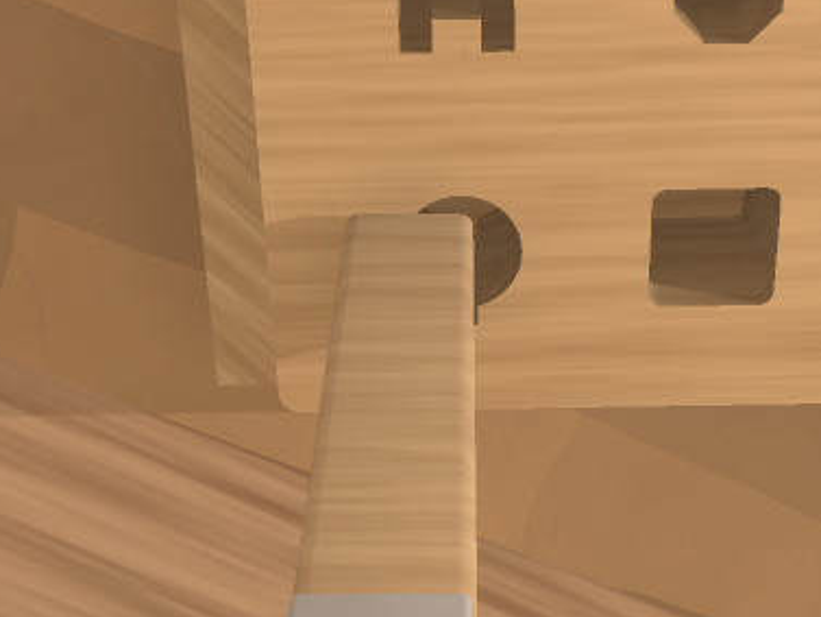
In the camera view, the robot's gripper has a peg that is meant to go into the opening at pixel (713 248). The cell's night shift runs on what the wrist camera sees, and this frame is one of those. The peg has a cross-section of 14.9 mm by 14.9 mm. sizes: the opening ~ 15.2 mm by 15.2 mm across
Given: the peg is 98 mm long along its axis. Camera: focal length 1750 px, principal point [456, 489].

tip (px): [409, 272]
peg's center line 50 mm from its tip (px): [395, 497]
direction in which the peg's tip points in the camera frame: [0.00, -0.53, 0.85]
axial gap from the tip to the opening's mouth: 3 mm
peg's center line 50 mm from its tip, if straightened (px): [395, 497]
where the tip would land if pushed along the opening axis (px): [410, 261]
